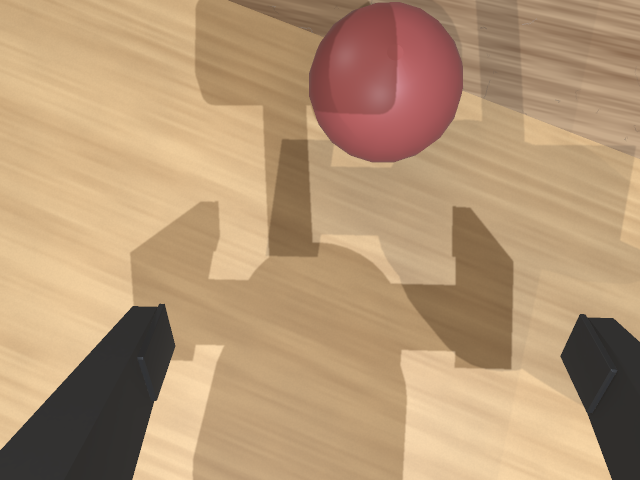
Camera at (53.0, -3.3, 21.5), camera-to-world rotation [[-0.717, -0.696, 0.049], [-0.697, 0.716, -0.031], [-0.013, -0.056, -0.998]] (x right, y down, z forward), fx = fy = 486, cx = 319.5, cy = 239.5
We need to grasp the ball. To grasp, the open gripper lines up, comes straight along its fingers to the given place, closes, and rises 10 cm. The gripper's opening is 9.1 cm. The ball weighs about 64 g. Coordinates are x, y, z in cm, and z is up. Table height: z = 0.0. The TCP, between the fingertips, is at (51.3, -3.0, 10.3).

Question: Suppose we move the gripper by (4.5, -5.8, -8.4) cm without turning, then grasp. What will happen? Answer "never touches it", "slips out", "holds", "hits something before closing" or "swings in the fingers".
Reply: holds
